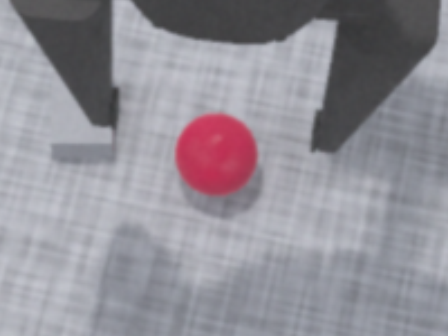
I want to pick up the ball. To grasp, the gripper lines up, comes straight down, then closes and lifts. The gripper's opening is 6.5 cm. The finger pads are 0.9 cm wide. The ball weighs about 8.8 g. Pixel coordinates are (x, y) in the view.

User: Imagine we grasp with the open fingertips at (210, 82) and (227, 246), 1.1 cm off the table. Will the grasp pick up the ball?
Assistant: Yes.
